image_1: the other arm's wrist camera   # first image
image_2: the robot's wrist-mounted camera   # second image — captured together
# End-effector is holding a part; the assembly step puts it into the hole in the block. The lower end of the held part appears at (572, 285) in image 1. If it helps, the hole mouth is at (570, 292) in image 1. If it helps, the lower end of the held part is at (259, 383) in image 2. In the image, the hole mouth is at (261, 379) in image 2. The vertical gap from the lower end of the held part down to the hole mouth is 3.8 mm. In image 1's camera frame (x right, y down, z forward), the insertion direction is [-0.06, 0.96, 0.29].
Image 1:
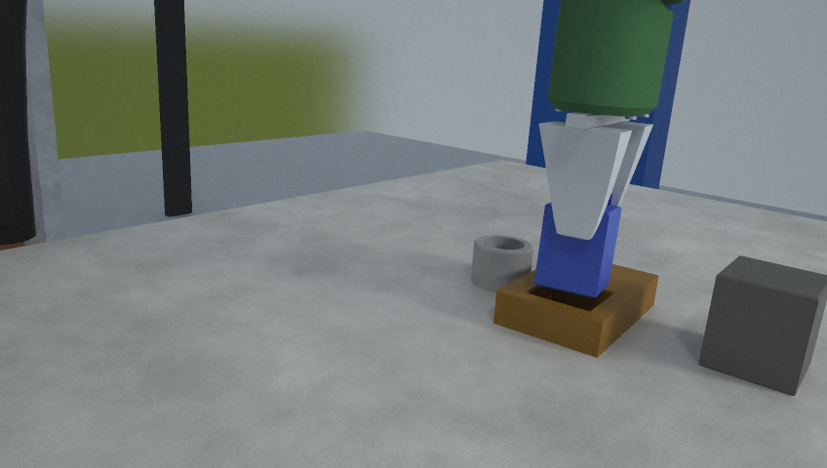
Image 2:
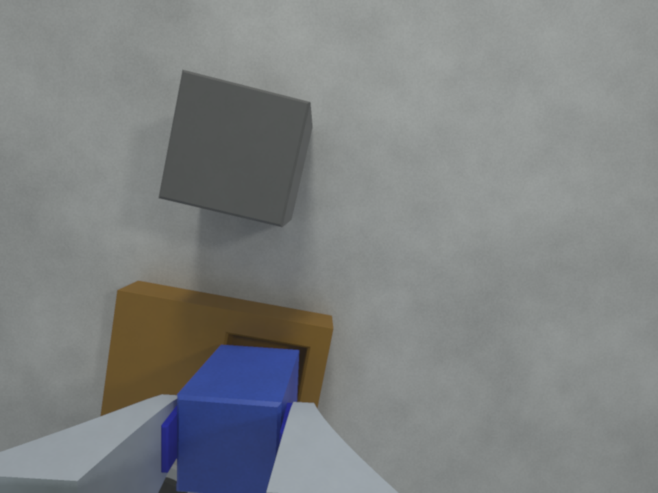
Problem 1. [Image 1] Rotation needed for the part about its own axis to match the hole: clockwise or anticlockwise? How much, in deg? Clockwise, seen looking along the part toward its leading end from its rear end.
8° clockwise

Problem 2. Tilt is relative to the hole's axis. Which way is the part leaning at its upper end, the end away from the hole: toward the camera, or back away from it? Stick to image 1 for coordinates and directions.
Back away from it

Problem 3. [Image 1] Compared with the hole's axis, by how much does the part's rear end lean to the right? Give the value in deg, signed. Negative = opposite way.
+1

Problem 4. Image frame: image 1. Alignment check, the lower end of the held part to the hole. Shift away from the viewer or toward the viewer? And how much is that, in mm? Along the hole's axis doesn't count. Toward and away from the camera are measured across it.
0.1 mm toward

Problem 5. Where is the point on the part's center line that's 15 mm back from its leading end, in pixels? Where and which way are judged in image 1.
(576, 256)

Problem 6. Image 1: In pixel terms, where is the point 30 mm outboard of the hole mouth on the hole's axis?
(578, 235)

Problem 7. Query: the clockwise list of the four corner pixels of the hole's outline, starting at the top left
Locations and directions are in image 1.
(527, 292), (554, 276), (613, 292), (589, 310)

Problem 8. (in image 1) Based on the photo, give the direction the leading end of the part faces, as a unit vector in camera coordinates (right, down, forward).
[-0.10, 0.97, 0.22]

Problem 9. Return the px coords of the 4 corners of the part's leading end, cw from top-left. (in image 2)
(224, 346), (296, 351), (293, 420), (222, 414)

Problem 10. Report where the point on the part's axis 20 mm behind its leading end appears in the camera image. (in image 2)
(246, 410)

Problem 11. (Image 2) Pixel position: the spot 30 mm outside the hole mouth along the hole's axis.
(247, 421)

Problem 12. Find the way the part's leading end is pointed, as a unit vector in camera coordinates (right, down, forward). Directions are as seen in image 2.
[0.05, -0.12, 0.99]

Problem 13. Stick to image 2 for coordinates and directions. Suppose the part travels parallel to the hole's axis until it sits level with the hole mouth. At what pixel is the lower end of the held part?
(260, 379)

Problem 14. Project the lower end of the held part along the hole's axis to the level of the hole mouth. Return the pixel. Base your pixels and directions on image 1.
(571, 292)
